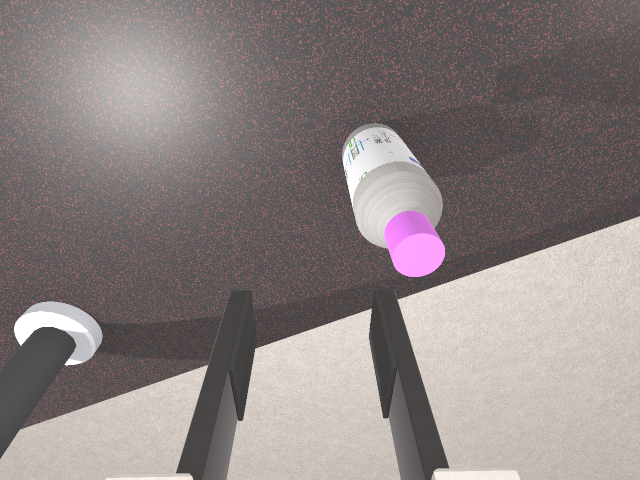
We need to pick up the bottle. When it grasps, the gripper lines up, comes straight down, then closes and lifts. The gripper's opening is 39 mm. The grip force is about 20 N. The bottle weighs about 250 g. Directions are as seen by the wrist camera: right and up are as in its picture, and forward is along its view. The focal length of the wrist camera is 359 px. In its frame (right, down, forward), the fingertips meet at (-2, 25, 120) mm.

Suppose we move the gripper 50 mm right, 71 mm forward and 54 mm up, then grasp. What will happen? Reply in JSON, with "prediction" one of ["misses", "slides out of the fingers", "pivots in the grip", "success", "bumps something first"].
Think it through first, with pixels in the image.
Open fingertips: (372, 185) and (445, 185)
Their height above the table: 151 mm
Way in: clear.
Between the pads: nothing. They close 8 mm to the side of it.
Answer: {"prediction": "misses"}

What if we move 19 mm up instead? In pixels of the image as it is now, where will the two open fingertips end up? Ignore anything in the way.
(254, 259) and (371, 258)

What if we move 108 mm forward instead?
(285, 279) and (346, 279)

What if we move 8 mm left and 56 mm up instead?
(231, 147) and (348, 147)

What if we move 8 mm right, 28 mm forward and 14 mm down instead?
(286, 334) and (380, 333)
